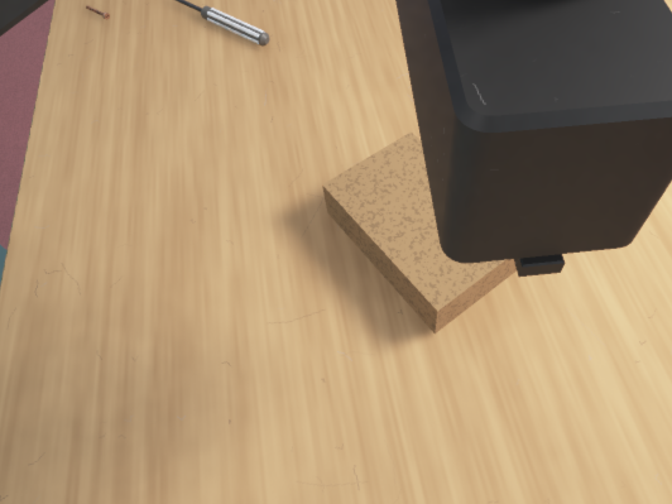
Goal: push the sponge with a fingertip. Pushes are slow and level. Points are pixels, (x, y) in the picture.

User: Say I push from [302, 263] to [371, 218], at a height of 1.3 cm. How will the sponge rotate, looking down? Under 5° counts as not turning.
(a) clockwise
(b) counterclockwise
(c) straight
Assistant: a
